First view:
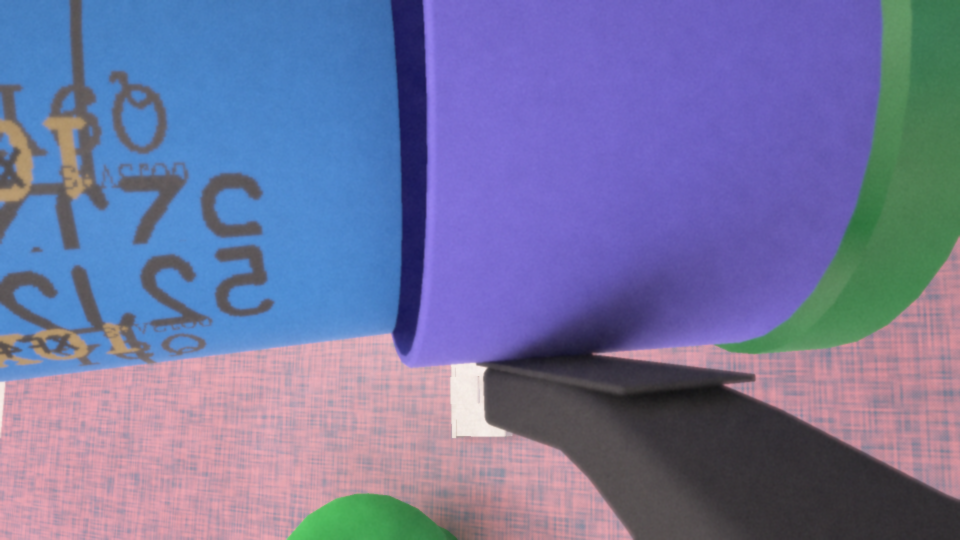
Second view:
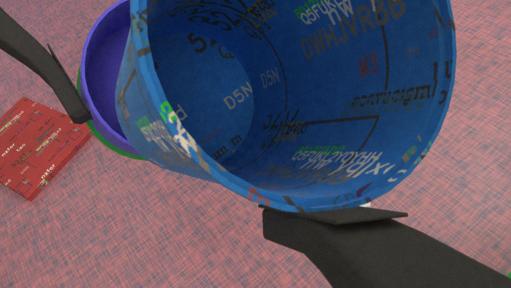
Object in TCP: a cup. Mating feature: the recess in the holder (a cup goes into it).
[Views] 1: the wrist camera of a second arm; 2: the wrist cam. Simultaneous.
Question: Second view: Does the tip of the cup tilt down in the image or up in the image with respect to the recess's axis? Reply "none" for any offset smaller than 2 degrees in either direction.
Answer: none

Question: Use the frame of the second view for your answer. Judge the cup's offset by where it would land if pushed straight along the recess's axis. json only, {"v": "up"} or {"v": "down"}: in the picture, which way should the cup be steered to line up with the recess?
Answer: {"v": "up"}

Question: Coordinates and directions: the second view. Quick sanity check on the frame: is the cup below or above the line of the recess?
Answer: Below

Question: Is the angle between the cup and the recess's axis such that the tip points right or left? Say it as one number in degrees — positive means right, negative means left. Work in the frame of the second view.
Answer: -0.7

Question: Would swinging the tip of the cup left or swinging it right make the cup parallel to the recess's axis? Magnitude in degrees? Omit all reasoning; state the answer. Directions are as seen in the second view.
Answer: Right, 0.7 degrees
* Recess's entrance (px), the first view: [387, 90]
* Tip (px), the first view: [375, 121]
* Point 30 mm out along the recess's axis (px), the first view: [97, 93]
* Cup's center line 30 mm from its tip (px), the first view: [120, 129]
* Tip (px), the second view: [189, 101]
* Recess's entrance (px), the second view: [169, 72]
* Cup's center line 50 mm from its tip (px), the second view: [234, 76]
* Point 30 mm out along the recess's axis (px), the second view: [188, 53]
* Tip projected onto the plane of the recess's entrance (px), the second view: [189, 101]
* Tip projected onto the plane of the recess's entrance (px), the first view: [378, 121]

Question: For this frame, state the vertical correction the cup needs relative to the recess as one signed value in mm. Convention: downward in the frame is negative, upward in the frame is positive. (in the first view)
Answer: +3.5 mm

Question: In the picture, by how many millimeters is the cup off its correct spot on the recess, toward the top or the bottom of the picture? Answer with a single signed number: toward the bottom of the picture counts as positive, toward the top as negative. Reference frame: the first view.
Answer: +3.5 mm
